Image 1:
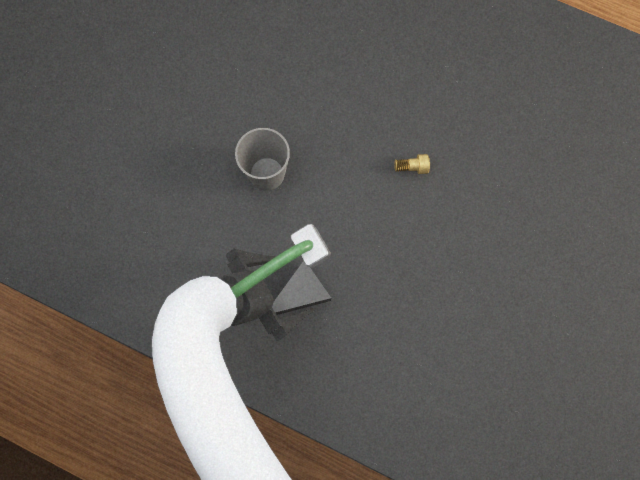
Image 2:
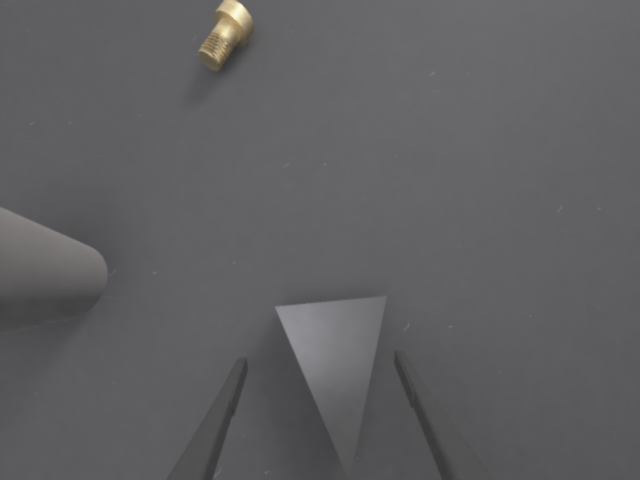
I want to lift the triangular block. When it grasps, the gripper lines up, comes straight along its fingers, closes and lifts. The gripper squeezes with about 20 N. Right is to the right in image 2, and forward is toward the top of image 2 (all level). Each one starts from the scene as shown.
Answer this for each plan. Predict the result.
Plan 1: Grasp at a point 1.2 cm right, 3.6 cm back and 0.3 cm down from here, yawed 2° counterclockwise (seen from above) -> The fingers miss it, and close on air.
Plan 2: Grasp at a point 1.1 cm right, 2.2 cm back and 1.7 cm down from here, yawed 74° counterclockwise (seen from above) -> A finger hits the triangular block on the way in.
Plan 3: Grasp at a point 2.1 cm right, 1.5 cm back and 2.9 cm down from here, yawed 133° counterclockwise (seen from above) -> A finger hits the triangular block on the way in.
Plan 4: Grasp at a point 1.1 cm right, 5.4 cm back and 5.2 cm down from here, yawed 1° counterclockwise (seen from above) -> A finger hits the table on the way in.
